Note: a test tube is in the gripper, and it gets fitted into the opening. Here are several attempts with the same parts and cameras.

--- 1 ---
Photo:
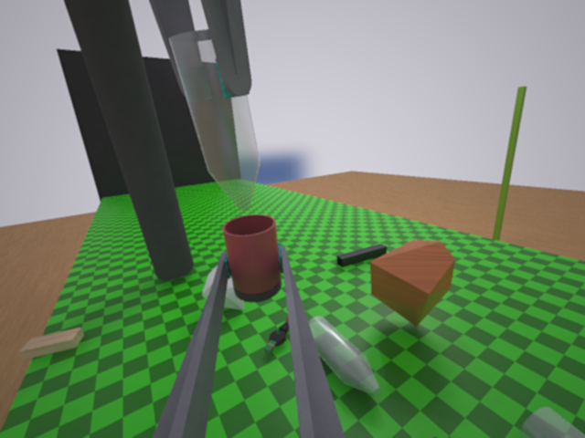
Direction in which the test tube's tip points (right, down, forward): [0.13, 0.87, 0.48]
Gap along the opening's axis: 9.8 mm

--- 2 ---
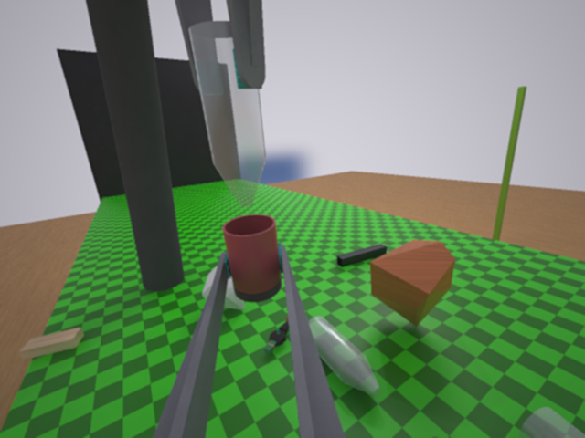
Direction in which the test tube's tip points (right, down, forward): [0.06, 0.92, 0.39]
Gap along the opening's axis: 12.0 mm

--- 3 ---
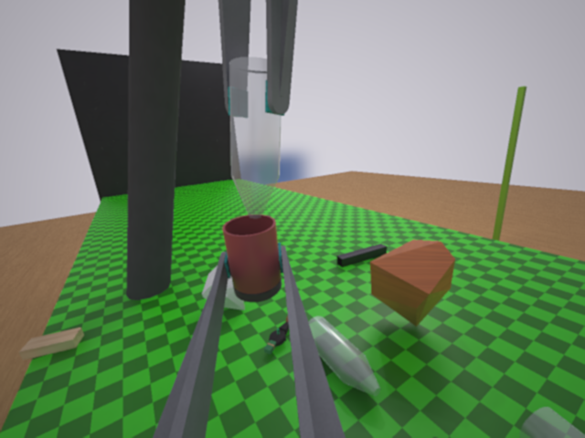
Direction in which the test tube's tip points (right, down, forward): [-0.05, 0.97, 0.25]
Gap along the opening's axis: 1.6 mm

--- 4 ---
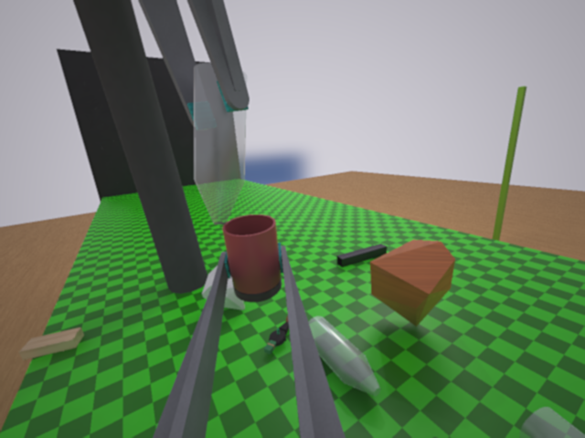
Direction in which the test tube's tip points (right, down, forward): [-0.06, 0.98, 0.17]
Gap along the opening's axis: 1.0 mm

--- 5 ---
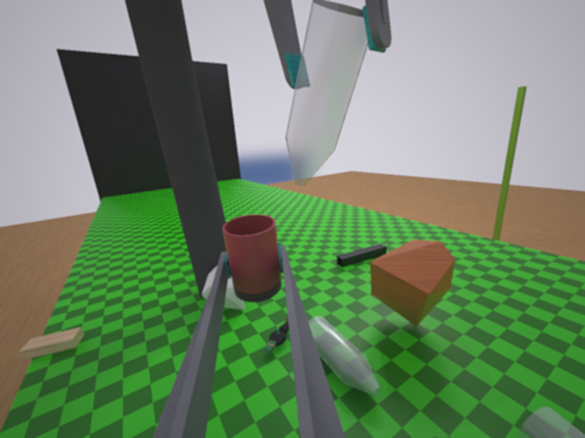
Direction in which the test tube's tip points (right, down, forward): [-0.21, 0.80, 0.56]
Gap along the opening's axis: 19.3 mm

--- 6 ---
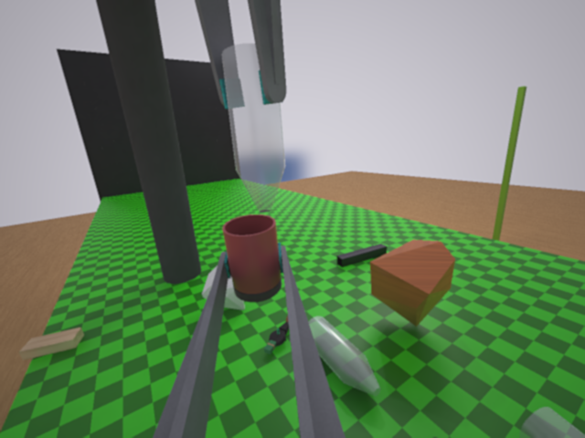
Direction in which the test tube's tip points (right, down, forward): [0.08, 0.97, 0.23]
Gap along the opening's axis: 6.3 mm

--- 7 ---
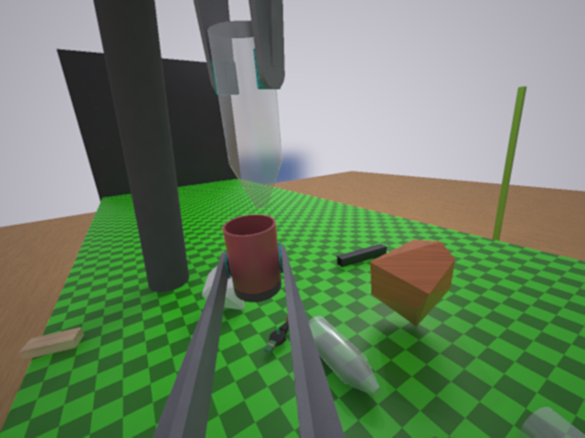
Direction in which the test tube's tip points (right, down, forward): [0.06, 0.92, 0.39]
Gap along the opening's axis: 11.2 mm
